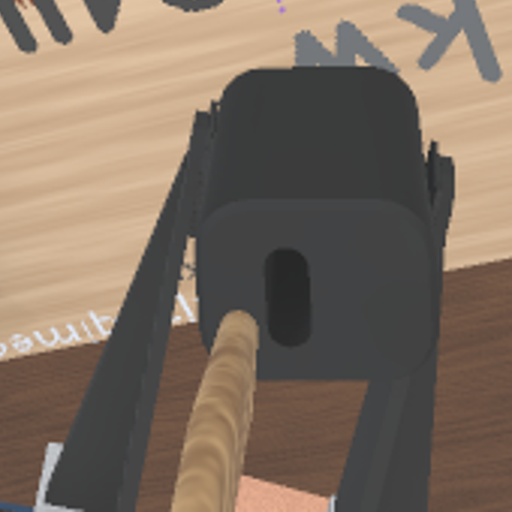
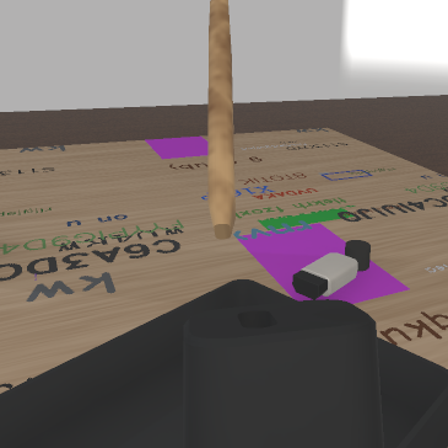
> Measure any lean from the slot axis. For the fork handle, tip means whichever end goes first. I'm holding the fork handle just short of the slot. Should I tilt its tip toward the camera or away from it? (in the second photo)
Away from the camera.
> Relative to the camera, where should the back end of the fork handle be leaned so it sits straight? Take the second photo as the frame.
Toward the camera
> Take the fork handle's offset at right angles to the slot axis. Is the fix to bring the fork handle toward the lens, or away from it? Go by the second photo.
Toward the lens, 1 mm.
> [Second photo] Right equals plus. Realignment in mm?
6 mm
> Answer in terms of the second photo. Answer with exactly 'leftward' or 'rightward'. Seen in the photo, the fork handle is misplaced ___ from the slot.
leftward
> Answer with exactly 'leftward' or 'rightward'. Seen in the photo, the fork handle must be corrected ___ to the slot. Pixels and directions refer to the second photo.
rightward
